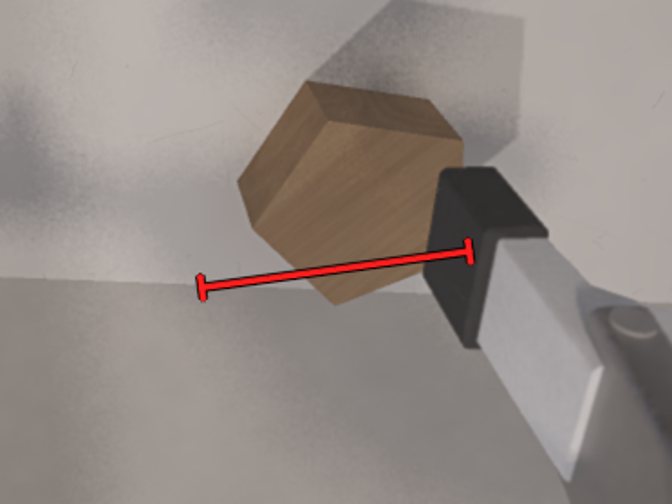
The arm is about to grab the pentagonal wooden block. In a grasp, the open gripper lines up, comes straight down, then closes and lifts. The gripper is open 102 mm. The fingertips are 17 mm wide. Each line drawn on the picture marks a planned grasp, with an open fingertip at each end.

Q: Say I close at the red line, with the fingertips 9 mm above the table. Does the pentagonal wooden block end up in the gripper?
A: No.
